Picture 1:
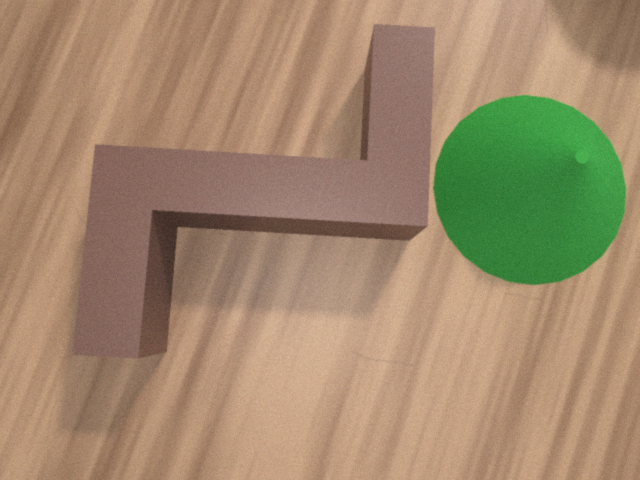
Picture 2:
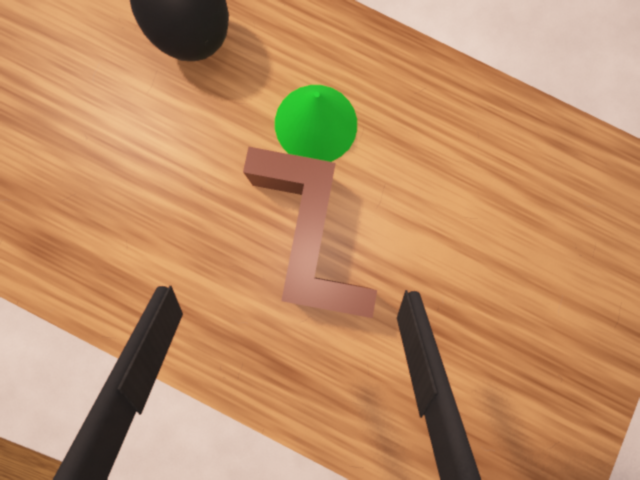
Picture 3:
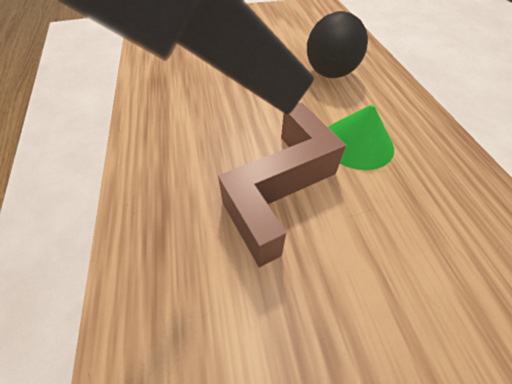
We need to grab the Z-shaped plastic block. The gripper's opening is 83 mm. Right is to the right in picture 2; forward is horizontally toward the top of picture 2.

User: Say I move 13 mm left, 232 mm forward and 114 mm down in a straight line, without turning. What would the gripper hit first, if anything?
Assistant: The ball
